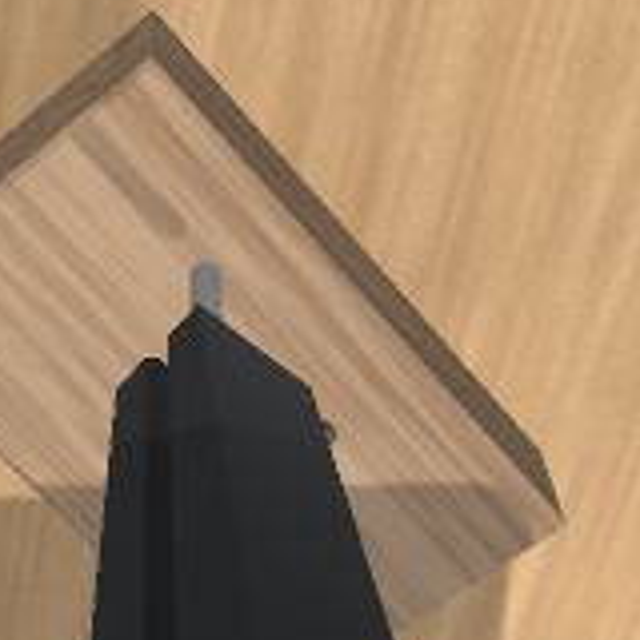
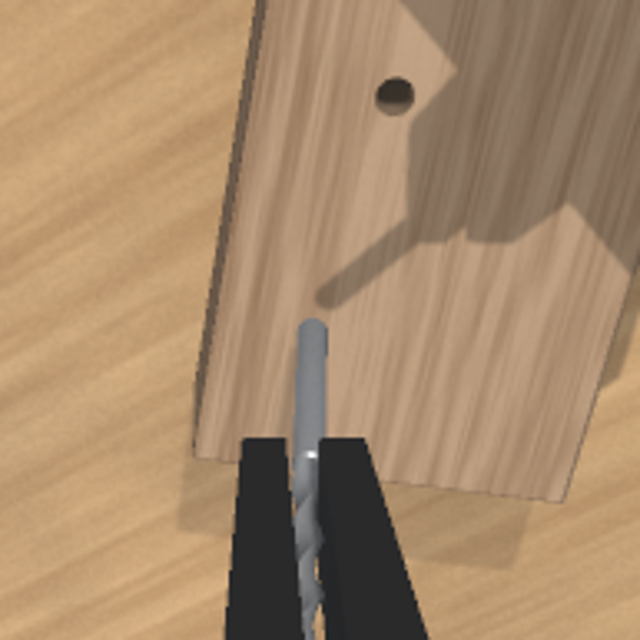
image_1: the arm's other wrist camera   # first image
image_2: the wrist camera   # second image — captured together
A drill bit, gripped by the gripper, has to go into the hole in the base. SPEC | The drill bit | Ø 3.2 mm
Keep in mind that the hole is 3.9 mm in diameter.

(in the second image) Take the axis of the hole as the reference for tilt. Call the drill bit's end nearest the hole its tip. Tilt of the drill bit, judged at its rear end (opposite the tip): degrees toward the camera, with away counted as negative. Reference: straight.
-3°
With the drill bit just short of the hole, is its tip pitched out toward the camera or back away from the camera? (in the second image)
Out toward the camera
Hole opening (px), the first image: (318, 436)
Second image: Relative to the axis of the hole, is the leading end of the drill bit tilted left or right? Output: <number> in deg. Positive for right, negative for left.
4
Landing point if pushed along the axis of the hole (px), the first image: (205, 260)
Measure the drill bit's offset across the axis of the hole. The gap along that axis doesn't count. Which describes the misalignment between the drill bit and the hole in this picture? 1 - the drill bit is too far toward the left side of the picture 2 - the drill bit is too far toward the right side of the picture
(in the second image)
1
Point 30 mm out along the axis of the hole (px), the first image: (338, 587)
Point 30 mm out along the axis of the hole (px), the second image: (427, 219)
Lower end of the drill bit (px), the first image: (205, 275)
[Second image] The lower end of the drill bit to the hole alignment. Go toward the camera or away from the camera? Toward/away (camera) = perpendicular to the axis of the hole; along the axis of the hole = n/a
Toward
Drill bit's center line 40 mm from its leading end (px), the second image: (307, 562)
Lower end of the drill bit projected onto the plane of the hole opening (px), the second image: (310, 312)
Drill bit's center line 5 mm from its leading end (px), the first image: (206, 291)
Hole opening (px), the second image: (395, 97)
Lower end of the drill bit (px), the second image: (312, 329)
